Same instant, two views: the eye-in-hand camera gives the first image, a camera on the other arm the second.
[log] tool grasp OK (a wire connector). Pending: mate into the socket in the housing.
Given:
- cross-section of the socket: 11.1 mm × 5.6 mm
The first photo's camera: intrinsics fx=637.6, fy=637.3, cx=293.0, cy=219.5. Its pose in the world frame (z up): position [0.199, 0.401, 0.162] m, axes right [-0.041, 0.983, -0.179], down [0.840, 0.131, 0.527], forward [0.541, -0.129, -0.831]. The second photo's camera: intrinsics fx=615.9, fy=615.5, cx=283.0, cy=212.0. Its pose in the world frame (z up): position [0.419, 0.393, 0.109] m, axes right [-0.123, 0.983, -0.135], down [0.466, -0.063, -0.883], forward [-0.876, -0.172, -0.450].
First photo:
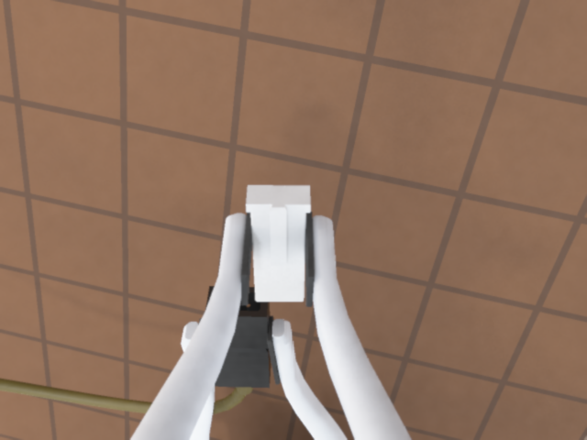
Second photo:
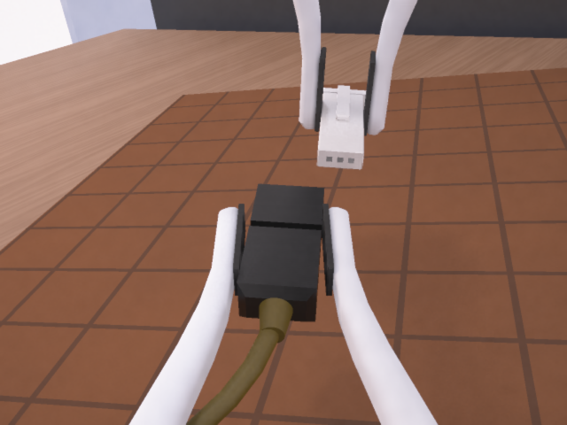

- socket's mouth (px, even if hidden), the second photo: (291,201)
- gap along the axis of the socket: 9.7 mm
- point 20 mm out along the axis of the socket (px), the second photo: (297,152)
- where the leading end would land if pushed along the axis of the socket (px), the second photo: (339,185)
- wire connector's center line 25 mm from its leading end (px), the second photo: (342,106)
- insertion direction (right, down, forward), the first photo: [-0.01, 0.72, 0.69]
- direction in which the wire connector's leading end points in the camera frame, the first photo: [-0.01, 0.72, 0.69]
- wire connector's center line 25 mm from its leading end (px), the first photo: (278,210)
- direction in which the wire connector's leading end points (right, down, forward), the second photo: [-0.10, 0.63, -0.77]
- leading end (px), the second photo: (340,159)
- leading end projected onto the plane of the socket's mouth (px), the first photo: (280,320)
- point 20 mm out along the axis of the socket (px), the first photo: (232,242)
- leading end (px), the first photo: (279,293)
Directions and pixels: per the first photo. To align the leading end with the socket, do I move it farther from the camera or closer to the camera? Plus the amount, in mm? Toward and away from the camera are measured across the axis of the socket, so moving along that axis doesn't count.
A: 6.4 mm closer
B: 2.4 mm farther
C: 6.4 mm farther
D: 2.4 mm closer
C
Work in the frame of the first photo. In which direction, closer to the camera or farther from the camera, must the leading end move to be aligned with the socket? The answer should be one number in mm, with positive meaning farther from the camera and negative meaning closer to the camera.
6.4
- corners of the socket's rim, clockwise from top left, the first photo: (215,291), (261,292), (260,311), (212,310)
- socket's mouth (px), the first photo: (237,301)
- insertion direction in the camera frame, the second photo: [-0.10, 0.63, -0.77]
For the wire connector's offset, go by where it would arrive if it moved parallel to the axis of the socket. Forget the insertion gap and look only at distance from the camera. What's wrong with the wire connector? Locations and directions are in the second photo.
Too close to the camera.
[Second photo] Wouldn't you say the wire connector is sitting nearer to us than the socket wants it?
Yes
